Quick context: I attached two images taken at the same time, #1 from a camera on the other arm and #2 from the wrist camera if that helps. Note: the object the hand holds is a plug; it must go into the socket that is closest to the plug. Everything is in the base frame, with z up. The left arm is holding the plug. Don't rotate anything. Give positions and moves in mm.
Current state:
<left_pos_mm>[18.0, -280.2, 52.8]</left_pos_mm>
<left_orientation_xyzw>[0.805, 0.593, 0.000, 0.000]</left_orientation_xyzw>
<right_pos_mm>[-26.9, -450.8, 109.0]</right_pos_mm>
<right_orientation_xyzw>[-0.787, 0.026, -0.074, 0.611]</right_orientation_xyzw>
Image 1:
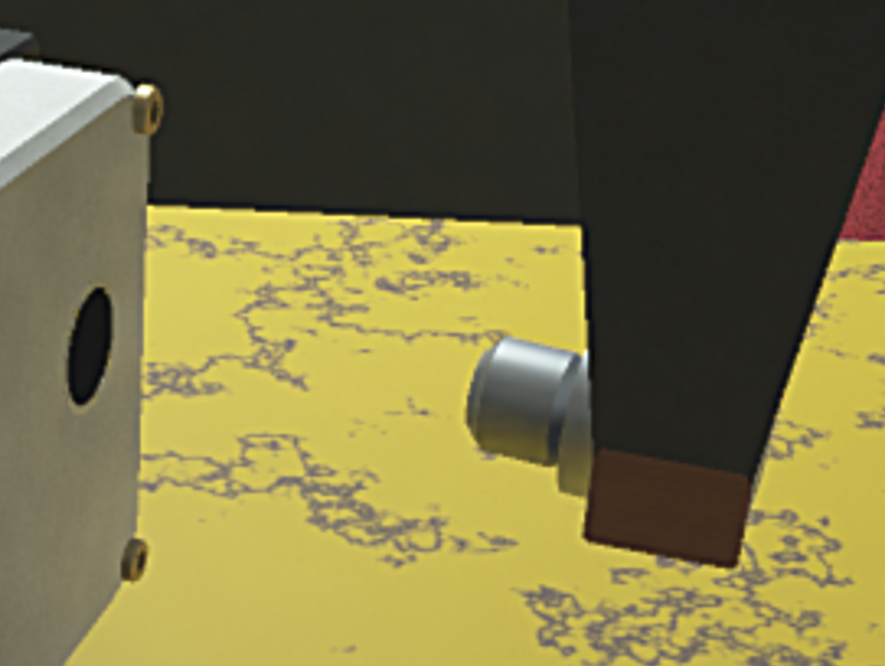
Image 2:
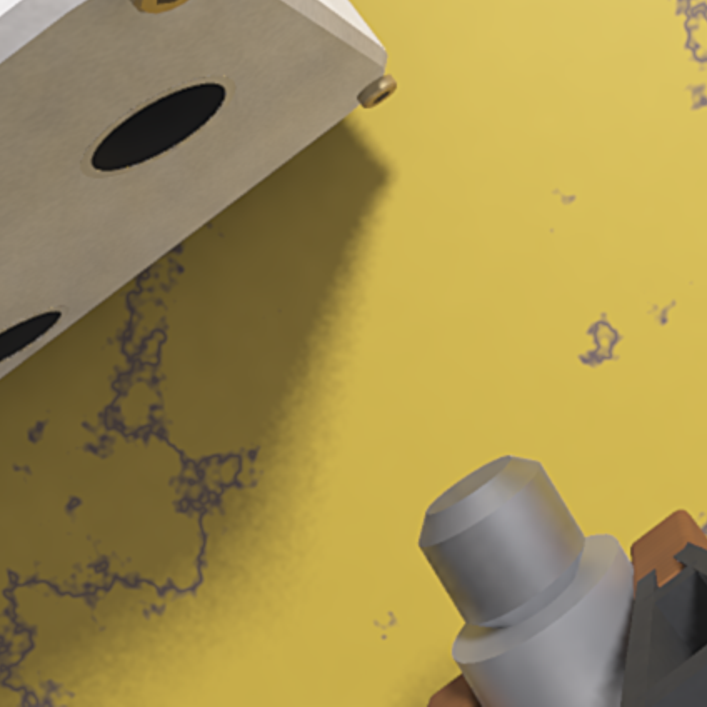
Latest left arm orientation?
[0.805, 0.593, 0.000, 0.000]

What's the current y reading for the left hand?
-280.2
